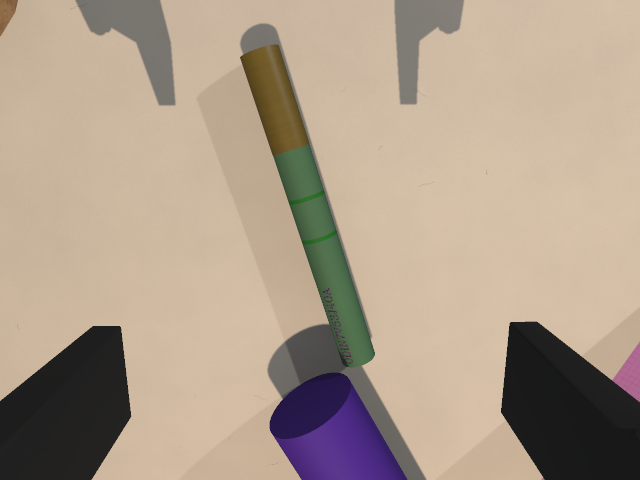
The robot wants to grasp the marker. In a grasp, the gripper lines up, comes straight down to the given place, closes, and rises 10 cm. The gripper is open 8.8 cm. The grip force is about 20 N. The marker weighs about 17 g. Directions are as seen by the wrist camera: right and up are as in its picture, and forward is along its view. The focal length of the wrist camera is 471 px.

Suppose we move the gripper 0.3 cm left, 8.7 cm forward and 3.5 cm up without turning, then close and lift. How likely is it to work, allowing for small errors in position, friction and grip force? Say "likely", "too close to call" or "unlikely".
unlikely
